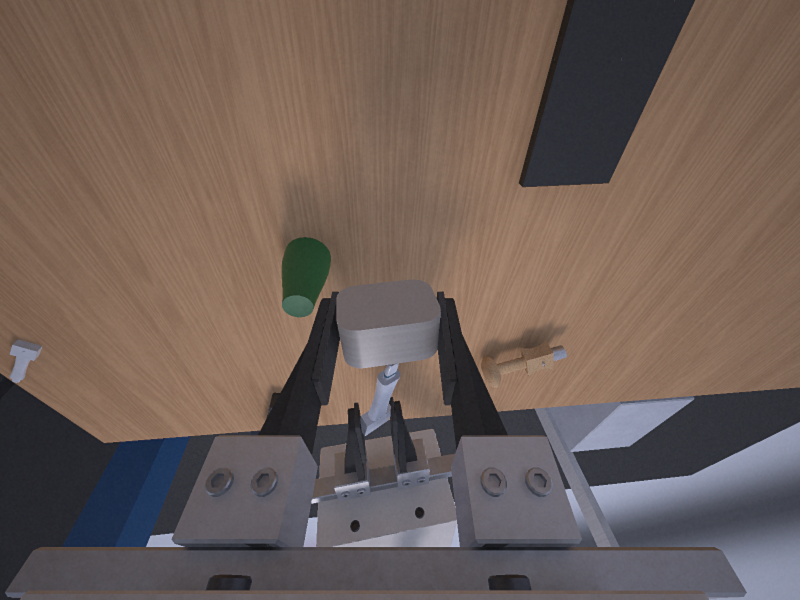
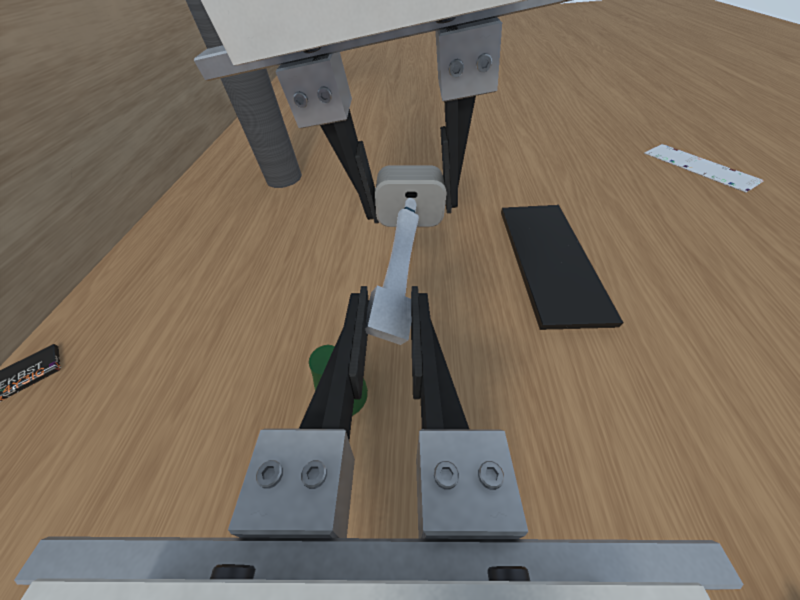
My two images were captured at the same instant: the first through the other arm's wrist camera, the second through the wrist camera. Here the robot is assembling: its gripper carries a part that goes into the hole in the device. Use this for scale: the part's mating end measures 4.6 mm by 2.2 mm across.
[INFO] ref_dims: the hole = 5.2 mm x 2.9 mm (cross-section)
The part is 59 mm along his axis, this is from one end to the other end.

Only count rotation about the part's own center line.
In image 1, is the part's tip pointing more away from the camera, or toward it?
toward
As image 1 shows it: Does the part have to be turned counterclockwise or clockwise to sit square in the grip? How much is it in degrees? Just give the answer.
26° clockwise
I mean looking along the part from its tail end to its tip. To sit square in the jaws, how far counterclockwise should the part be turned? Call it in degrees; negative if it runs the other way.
+26
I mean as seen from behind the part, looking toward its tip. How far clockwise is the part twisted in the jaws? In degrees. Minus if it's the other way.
+26
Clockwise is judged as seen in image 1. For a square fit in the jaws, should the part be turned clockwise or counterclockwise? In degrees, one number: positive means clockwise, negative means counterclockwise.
+26
